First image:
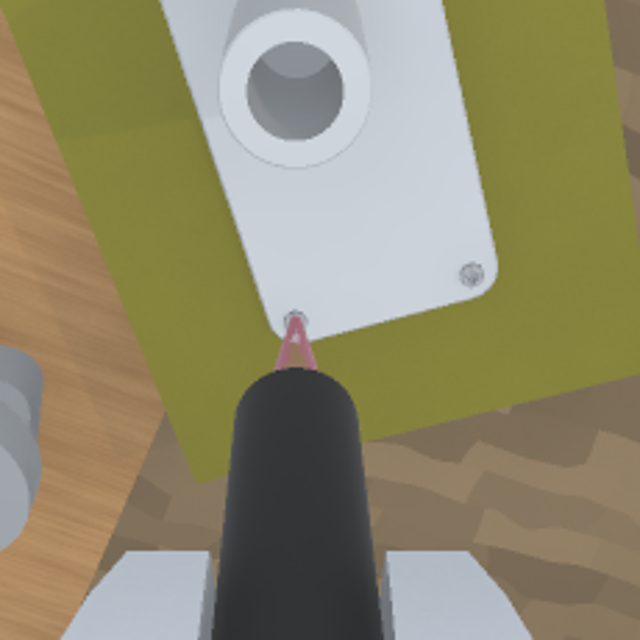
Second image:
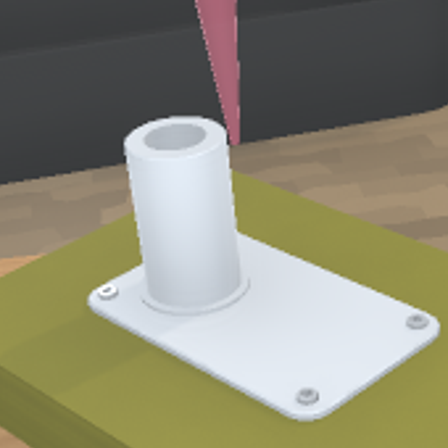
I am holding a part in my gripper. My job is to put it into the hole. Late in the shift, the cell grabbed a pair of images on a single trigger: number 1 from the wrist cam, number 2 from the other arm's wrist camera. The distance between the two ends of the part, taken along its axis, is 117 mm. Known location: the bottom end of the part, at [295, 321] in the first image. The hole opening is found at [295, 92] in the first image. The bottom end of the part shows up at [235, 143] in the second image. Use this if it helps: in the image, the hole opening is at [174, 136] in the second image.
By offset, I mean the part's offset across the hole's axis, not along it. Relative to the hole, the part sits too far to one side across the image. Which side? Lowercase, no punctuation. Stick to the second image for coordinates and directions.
right
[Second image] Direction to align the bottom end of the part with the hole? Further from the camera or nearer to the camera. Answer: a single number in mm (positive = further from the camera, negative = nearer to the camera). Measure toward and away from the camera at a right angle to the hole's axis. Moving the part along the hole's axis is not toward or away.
30
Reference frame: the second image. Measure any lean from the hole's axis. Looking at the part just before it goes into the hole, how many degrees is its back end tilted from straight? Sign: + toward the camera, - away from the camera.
-4.9°
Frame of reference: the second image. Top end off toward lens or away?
away
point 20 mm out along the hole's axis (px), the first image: [294, 131]
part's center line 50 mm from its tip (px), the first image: [296, 464]
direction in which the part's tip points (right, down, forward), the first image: [-0.01, -0.47, 0.88]
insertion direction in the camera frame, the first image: [0.00, -0.55, 0.84]
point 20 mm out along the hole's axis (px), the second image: [163, 53]
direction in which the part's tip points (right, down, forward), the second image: [0.11, 0.87, 0.49]
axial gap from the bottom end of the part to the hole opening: 10 mm
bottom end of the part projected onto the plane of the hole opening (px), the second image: [240, 188]
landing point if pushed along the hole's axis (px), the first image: [296, 294]
